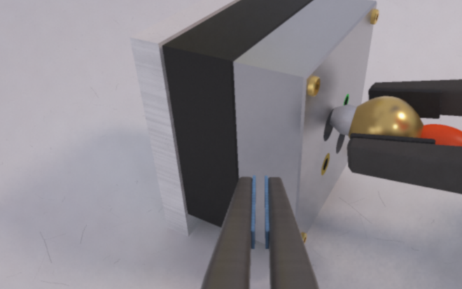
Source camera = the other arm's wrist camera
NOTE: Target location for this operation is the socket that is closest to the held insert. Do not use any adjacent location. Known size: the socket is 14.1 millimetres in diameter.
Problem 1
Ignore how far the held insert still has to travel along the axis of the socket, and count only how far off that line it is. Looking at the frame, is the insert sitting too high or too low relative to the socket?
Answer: Too high
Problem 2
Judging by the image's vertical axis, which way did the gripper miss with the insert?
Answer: Up
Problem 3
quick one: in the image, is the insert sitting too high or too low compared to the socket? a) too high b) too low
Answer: a
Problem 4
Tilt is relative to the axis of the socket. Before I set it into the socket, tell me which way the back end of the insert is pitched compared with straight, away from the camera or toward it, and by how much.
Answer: Away from the camera by 8°
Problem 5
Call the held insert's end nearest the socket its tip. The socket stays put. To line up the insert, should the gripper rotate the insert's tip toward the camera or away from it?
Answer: Rotate the tip 8° away from the camera.
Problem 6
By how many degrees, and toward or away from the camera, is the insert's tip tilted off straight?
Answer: 8 degrees, toward the camera.
